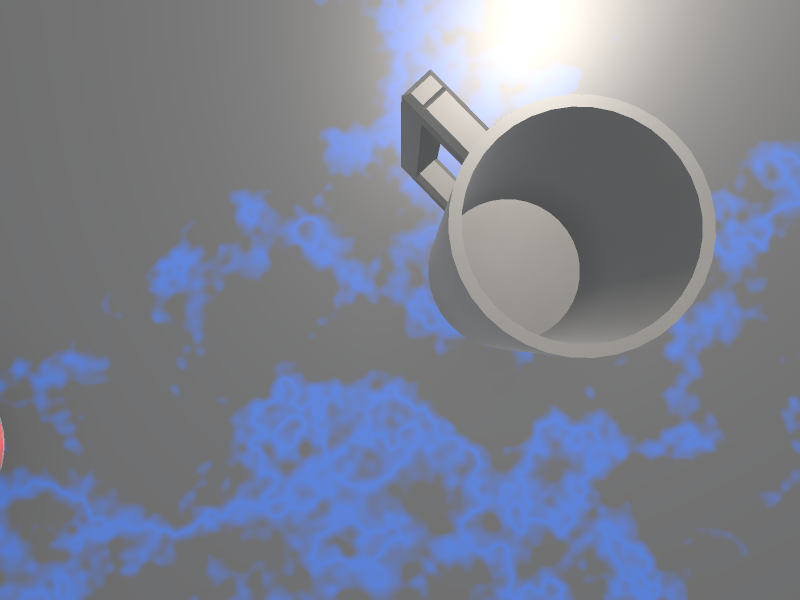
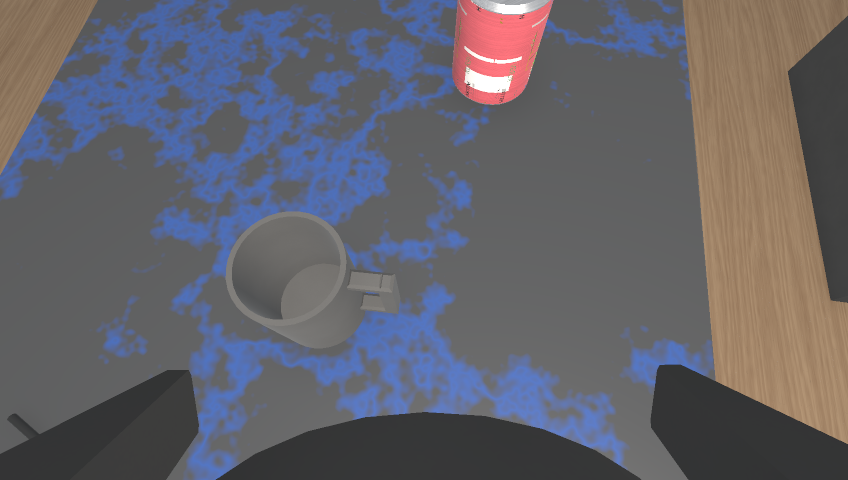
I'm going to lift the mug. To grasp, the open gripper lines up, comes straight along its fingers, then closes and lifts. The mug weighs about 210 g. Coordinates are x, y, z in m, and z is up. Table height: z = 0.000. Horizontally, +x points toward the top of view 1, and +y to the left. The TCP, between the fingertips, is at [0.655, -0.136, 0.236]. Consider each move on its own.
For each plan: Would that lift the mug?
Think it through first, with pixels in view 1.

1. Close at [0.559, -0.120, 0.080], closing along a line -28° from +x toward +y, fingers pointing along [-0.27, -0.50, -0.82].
Open fingertips: [378, 344] and [545, 36]
Their height above the table: 0.080 m
Way in: clear.
The fingers overlap it by 0.016 m from their tips.
Width at the pads: 0.046 m
Once gripped, the pads press on it head-on.
Weight: about 210 g
Center of mass: [518, 243]
The pads can hold that.
Answer: Yes.

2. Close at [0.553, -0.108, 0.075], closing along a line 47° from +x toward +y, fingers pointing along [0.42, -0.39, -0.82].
Open fingertips: [297, 95] and [551, 328]
Their height above the table: 0.075 m
Way in: a finger hits the mug at [553, 353].
Answer: No.

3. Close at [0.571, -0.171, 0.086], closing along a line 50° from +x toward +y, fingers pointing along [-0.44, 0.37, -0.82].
Open fingertips: [496, 28] and [787, 257]
Their height above the table: 0.086 m
Way in: clear.
The fingers overlap it by 0.010 m from their tips.
They meet a corner or a slope.
That's too steep for friction to hold.
Answer: No.

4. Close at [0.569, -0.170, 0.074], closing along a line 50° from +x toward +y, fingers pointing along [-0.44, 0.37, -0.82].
Open fingertips: [486, 56] and [755, 269]
Their height above the table: 0.074 m
Way in: clear.
The fingers overlap it by 0.015 m from their tips.
They meet a corner or a slope.
That's too steep for friction to hold.
Answer: No.

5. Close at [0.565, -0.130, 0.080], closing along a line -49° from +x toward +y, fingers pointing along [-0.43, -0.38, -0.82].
Open fingertips: [361, 285] and [624, 55]
Their height above the table: 0.080 m
Way in: clear.
The fingers overlap it by 0.018 m from their tips.
Width at the pads: 0.047 m
Once gripped, the pads press on it head-on.
Weight: about 210 g
Center of mass: [518, 243]
The pads can hold that.
Answer: Yes.

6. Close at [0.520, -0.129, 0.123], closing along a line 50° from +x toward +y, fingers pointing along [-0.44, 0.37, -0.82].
Open fingertips: [339, 153] and [731, 474]
Their height above the table: 0.123 m
Way in: clear.
Between the pads: nothing. They close 0.036 m to the side of it.
Answer: No.
